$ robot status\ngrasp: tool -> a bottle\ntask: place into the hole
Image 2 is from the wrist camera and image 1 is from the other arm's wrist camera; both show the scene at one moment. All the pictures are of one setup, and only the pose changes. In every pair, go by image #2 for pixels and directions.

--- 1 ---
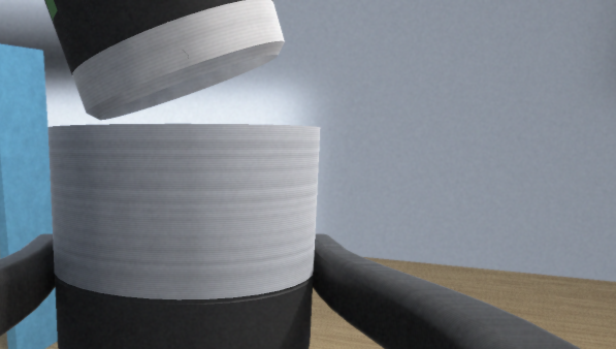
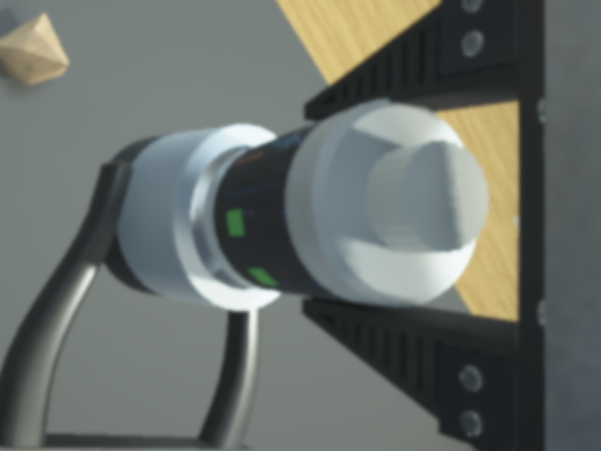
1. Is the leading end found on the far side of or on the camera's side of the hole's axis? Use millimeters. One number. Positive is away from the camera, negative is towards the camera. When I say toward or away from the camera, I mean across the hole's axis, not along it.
0.7

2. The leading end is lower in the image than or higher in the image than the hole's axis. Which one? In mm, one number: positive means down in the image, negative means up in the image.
0.0

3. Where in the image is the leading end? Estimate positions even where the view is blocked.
[269, 217]

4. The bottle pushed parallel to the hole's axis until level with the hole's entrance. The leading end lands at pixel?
[250, 217]

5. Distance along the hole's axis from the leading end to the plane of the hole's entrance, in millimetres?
8.4 mm

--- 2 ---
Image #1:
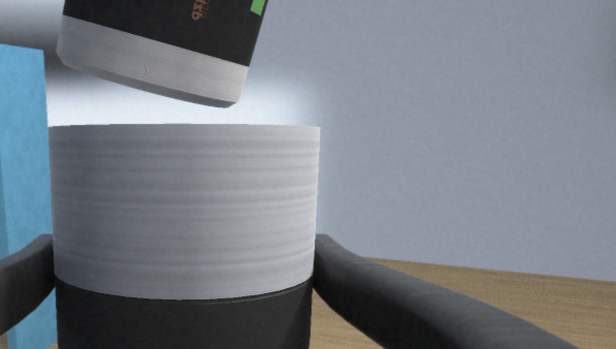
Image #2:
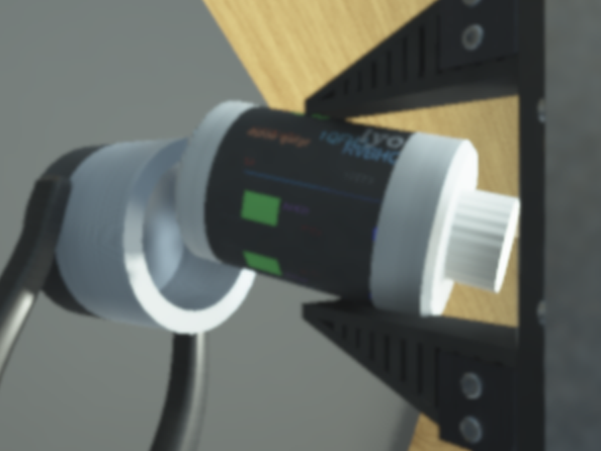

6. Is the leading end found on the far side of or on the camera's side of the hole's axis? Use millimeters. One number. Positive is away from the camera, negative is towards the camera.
-4.9

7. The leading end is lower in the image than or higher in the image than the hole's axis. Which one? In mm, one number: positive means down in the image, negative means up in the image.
-16.1

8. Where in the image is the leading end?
[217, 179]

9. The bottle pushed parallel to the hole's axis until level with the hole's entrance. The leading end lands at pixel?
[190, 180]

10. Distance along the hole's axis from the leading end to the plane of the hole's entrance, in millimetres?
10.8 mm
